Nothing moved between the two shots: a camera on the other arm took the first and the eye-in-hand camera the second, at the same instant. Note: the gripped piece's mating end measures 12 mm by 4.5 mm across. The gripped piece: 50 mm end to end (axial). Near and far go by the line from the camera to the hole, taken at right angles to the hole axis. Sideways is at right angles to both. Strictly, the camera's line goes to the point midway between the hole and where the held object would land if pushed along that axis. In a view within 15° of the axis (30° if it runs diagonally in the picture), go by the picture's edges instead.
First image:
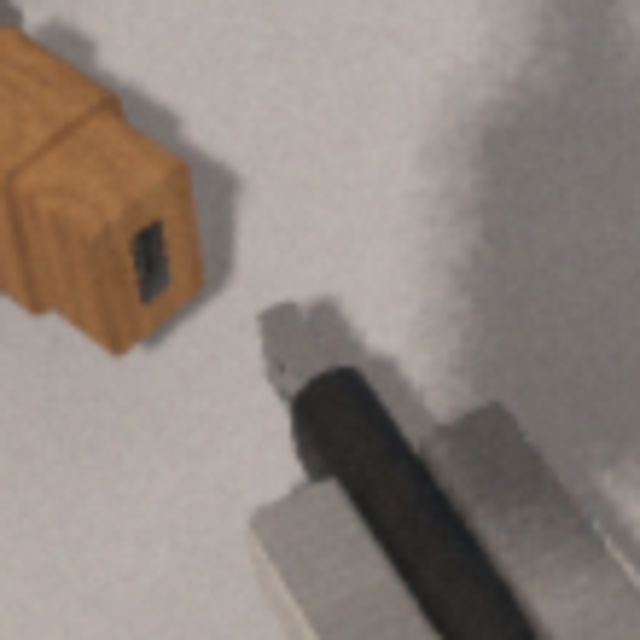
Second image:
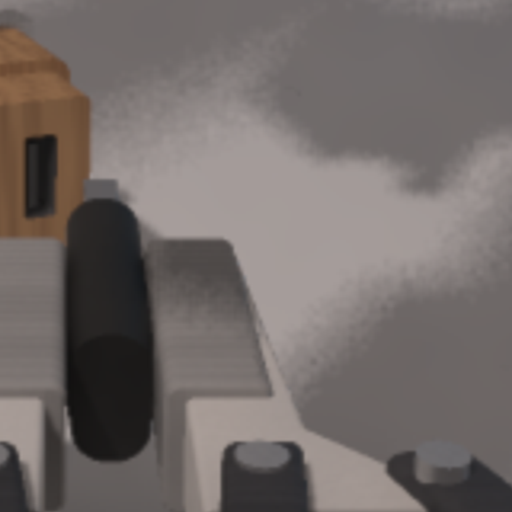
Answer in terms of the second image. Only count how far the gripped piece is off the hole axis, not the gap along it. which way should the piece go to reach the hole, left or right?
left

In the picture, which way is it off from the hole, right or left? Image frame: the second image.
right

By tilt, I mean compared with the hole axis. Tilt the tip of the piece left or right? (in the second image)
Left

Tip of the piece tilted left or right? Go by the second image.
Right
